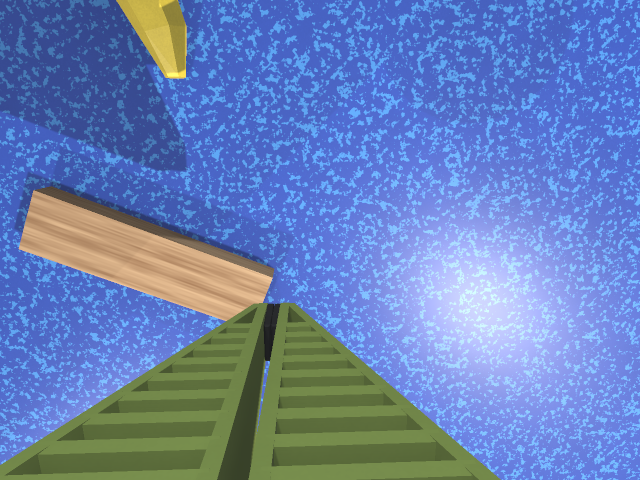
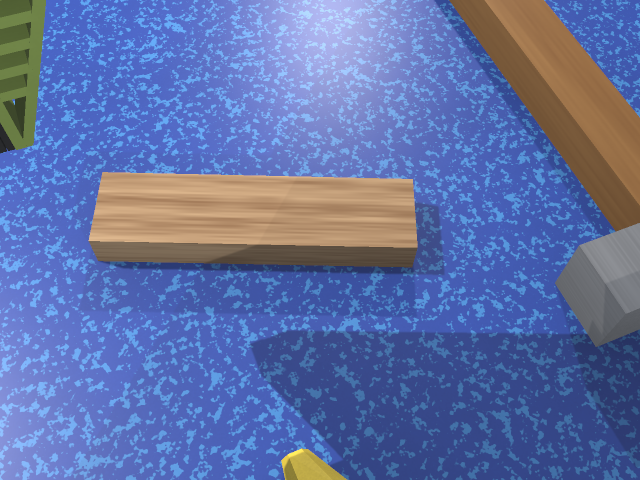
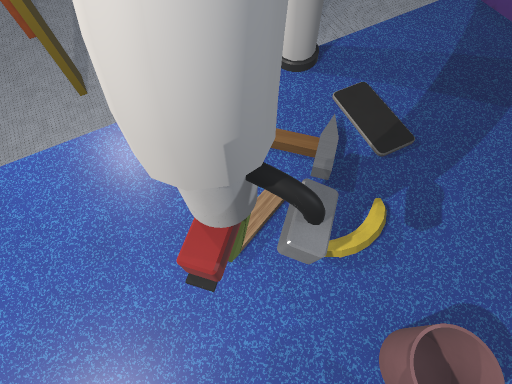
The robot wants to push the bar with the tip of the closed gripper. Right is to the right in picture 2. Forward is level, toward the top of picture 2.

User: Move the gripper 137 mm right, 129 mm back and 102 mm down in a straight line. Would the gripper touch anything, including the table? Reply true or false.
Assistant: true
